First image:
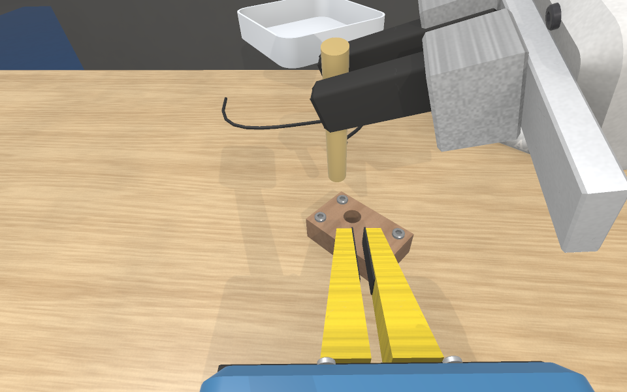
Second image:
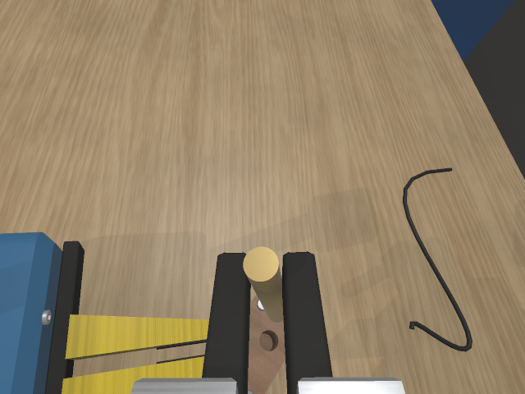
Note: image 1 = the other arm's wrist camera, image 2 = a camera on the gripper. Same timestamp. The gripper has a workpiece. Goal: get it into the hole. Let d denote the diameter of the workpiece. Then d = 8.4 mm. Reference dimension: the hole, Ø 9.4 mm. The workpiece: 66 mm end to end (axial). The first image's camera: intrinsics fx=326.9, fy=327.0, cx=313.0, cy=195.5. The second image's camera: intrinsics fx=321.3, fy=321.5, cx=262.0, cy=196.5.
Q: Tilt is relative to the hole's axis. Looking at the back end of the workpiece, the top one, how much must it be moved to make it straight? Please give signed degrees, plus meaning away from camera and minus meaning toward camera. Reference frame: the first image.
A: +16°

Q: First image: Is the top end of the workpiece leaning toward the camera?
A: Yes

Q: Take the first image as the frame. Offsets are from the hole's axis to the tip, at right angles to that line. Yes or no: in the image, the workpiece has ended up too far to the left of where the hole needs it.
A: Yes

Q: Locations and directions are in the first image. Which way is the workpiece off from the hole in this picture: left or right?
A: left

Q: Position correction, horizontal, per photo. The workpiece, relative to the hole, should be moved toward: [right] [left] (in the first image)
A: Right

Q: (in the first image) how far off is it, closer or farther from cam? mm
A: closer, 2 mm
